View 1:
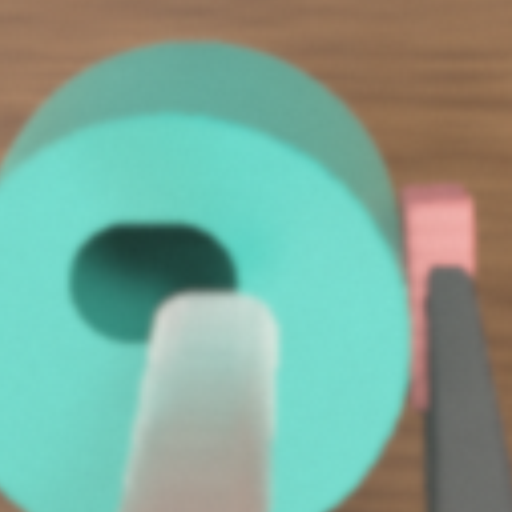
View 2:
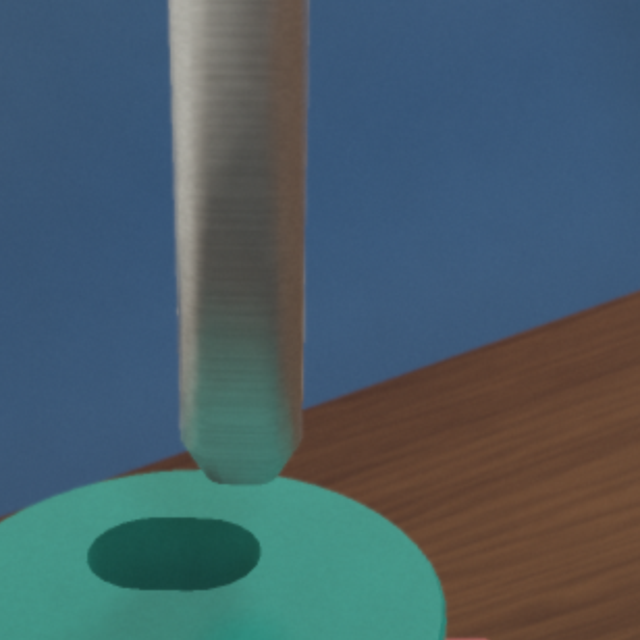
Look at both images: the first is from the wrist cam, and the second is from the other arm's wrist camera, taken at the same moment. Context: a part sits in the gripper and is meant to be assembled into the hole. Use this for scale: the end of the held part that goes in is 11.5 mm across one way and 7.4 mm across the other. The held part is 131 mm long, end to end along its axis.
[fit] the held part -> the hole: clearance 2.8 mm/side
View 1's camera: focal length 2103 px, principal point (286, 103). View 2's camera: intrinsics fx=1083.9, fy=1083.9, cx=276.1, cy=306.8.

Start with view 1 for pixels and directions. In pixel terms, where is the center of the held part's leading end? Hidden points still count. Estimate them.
(216, 316)
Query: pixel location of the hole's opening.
(153, 283)
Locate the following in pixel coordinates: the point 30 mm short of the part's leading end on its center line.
(203, 441)
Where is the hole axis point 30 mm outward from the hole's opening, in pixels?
(125, 391)
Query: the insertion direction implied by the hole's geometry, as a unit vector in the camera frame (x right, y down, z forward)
[0.02, -0.23, 0.97]
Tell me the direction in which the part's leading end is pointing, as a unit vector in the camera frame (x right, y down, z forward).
[0.01, -0.25, 0.97]
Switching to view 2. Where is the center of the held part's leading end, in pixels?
(241, 473)
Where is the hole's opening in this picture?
(174, 551)
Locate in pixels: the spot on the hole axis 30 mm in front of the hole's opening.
(162, 261)
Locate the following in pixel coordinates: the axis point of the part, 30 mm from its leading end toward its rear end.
(239, 164)
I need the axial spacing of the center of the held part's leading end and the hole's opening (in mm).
9.0 mm
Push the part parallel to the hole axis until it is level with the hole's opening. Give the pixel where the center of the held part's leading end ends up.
(242, 555)
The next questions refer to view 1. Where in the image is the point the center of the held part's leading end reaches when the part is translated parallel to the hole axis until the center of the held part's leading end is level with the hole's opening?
(221, 287)
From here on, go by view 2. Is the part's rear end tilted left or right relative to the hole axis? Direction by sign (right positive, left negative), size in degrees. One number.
1
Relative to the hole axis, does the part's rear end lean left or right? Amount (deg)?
Right, 1 degree
